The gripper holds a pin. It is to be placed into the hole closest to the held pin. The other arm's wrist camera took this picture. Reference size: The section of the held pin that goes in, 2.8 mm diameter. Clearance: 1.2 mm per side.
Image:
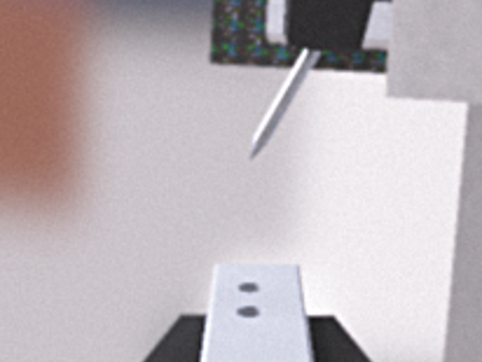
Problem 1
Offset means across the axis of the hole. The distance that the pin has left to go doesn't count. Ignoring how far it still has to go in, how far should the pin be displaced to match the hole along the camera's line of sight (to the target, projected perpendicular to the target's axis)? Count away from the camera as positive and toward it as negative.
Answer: +3.9 mm

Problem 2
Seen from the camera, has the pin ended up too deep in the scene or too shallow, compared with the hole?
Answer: Too shallow

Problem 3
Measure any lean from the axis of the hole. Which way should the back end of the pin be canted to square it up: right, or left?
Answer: It should be canted left.

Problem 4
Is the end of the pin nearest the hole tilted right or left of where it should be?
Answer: left

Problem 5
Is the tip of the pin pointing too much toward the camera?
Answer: Yes

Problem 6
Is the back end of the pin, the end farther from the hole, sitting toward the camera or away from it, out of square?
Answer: Away from it

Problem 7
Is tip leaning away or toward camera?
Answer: toward
